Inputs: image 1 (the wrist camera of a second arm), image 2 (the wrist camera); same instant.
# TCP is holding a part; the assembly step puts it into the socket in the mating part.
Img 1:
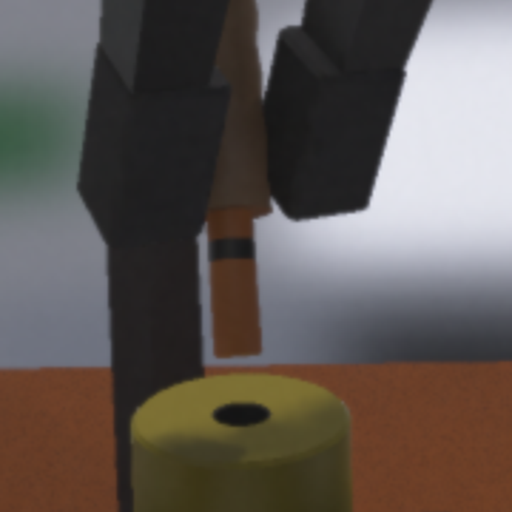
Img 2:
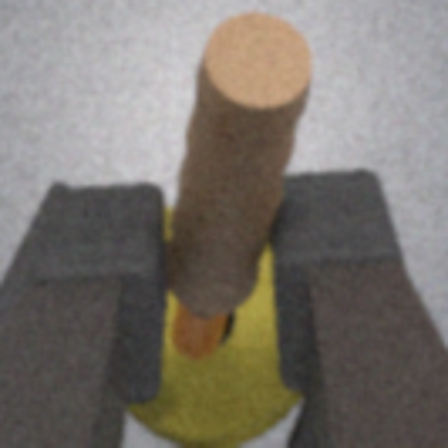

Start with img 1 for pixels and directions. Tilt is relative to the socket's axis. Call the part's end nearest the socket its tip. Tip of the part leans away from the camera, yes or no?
No
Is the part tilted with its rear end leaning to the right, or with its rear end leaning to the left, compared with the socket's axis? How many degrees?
left, 2.3°
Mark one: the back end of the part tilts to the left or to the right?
left
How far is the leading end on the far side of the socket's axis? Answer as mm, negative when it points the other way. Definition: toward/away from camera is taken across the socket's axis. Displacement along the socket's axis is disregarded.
-1.6
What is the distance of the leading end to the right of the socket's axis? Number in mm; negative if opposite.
-0.2
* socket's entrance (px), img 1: x=241, y=413
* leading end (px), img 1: x=238, y=355
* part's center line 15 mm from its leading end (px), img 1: x=227, y=182
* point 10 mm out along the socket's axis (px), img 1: x=238, y=301
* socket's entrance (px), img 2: x=207, y=317
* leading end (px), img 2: x=195, y=335
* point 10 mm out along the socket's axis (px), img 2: x=203, y=315
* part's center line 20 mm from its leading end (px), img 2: x=223, y=214
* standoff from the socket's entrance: 5.9 mm
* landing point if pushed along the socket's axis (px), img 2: x=197, y=335
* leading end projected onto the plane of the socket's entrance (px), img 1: x=239, y=421
